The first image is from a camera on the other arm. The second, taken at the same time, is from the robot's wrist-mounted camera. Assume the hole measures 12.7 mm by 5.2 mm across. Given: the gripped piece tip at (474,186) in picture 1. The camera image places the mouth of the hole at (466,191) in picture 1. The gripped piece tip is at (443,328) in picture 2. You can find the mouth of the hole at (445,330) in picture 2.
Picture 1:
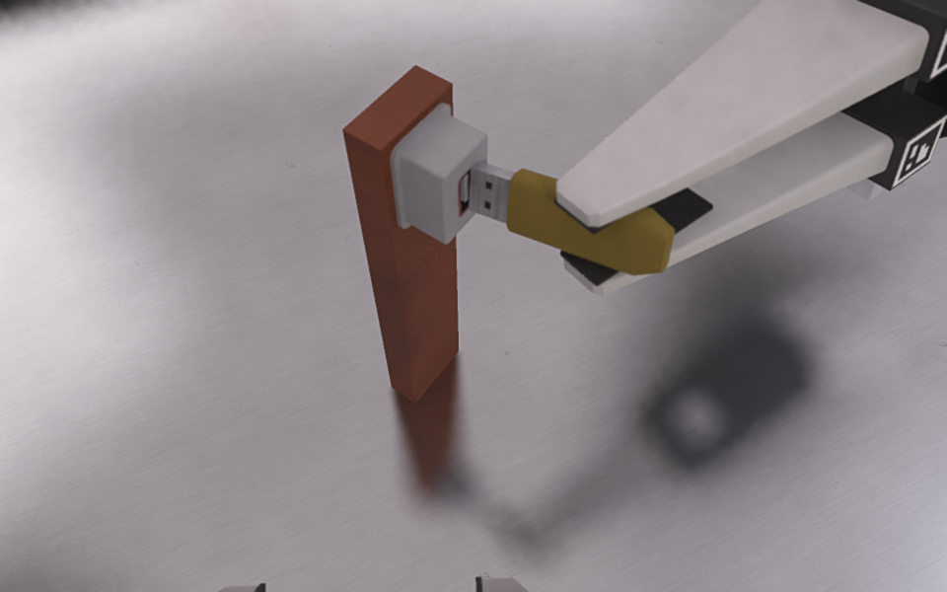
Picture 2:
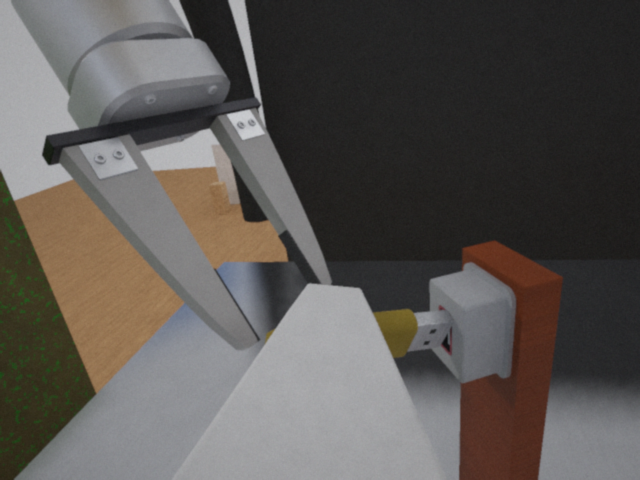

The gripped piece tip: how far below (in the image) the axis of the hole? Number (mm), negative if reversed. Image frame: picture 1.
-2.1
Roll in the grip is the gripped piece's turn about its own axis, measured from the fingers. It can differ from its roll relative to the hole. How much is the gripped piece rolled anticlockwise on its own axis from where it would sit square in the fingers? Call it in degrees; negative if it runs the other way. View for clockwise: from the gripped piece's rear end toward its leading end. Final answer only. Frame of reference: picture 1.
-21
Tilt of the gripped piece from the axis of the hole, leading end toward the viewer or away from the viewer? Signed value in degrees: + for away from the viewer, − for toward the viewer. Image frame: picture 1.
8
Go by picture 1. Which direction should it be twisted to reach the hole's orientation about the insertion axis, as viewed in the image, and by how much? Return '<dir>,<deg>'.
counterclockwise,21
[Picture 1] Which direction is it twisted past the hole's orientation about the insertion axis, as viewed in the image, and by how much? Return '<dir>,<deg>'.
clockwise,21
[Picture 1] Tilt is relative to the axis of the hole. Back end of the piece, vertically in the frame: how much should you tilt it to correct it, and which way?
9°, down
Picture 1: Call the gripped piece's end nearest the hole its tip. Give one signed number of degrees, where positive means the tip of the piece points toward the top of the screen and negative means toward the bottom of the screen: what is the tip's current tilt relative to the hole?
-9
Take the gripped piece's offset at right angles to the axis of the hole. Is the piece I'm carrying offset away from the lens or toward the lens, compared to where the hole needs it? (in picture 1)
It's offset toward the lens.
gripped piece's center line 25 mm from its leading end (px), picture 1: (562,215)
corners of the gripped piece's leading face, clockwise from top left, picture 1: (470,166), (480,160), (478,204), (468,210)
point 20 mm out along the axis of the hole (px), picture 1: (533,228)
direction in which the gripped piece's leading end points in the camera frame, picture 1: [-0.82, -0.34, 0.46]
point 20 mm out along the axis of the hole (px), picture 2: (382,348)
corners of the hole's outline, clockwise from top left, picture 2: (440,307), (450,316), (450,353), (440,343)
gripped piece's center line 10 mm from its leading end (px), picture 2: (412,332)
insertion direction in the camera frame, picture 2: [0.96, -0.21, 0.20]
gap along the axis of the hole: 1.4 mm
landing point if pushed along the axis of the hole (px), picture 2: (447,327)
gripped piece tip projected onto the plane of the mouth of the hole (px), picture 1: (469,183)
